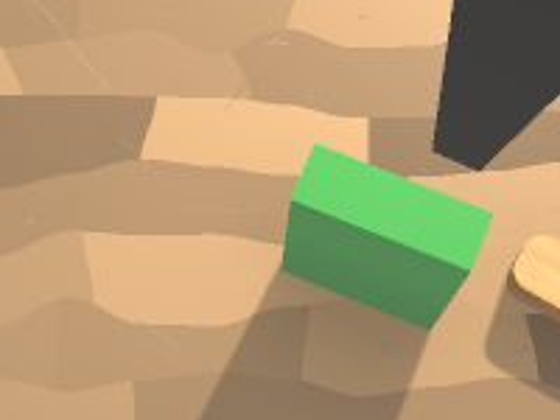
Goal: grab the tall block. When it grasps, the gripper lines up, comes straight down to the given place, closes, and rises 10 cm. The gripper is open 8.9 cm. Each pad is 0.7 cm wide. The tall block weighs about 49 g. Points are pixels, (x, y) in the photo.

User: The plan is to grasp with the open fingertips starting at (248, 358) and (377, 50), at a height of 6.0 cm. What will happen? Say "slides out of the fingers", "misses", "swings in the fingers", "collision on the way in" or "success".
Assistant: success
